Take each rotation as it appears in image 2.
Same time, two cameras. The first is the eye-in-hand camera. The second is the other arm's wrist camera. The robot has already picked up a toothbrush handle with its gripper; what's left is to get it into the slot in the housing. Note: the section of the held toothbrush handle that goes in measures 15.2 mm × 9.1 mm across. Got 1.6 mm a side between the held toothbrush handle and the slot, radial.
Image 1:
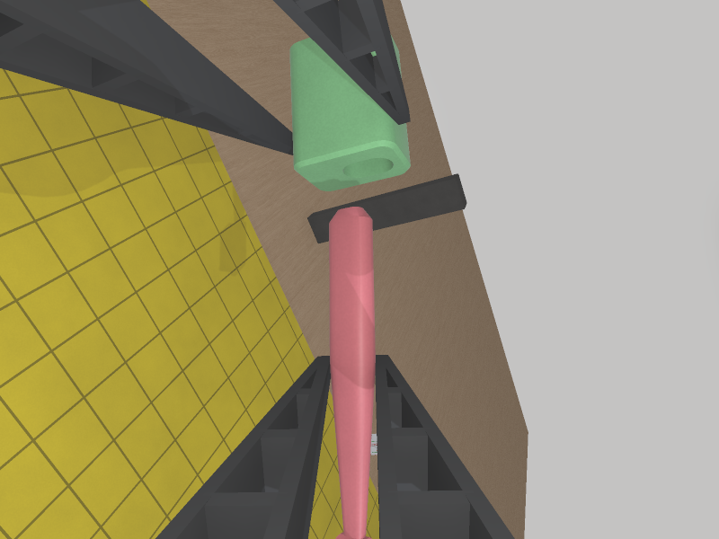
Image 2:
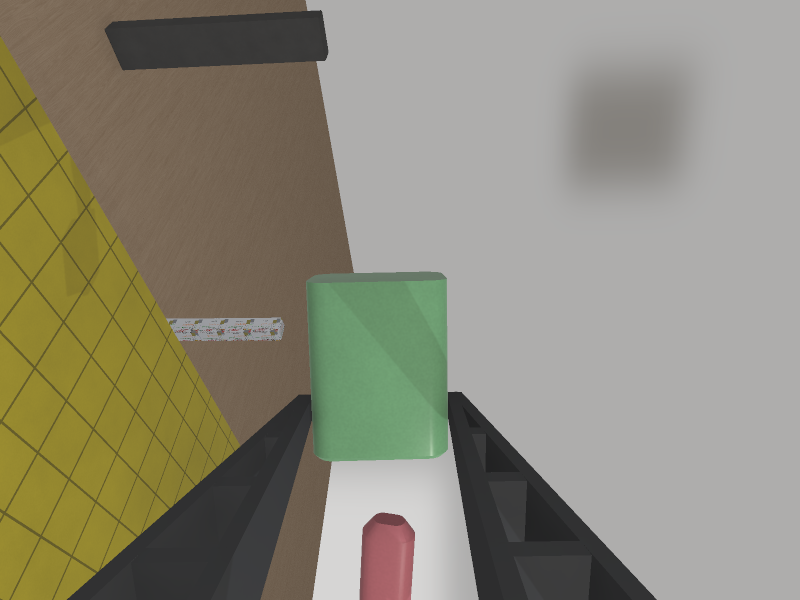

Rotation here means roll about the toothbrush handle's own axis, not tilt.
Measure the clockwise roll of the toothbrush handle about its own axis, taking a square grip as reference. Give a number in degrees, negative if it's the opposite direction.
31
